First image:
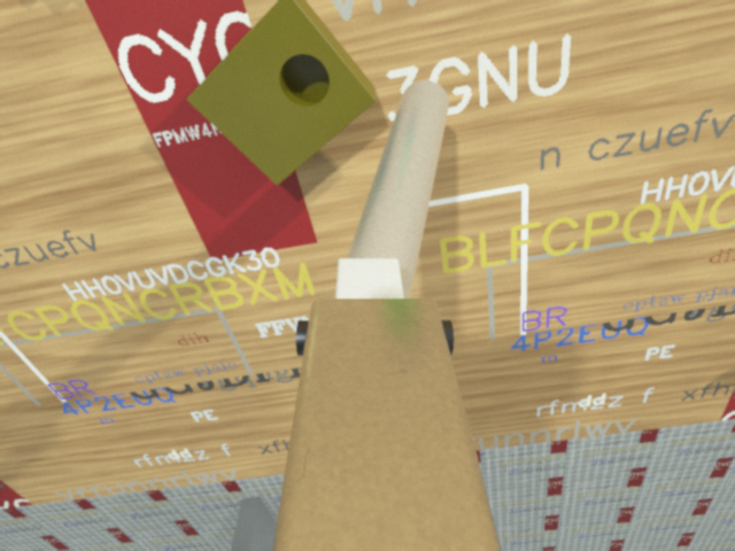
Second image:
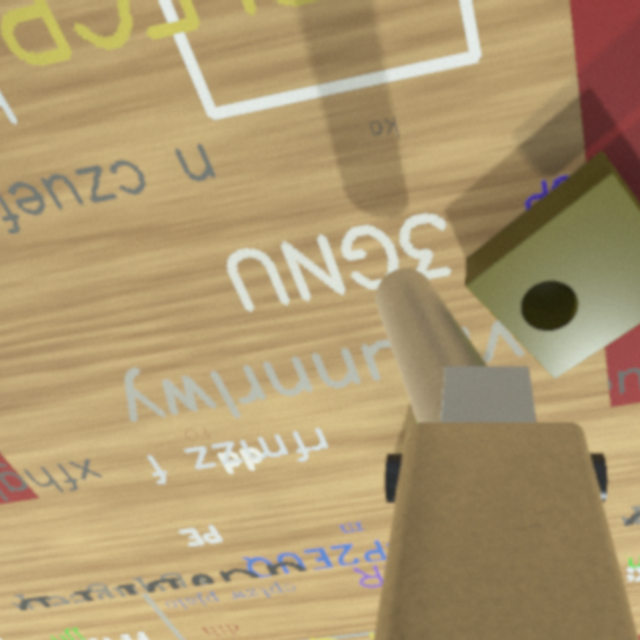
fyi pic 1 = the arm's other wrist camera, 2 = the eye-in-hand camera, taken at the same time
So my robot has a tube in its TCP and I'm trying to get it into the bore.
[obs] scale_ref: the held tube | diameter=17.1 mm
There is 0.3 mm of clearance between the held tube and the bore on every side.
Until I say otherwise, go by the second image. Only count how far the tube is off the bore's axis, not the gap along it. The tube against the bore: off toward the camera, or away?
toward the camera
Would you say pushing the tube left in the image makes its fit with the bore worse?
Yes
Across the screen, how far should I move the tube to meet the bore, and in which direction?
42.5 mm to the right
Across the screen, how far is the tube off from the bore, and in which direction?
42.5 mm to the left
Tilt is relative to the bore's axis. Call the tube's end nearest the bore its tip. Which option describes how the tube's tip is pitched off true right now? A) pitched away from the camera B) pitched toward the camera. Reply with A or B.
A
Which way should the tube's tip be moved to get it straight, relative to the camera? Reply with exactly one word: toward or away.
toward
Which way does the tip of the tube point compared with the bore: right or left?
Left
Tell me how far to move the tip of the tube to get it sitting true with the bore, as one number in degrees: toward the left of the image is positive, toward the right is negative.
-13°
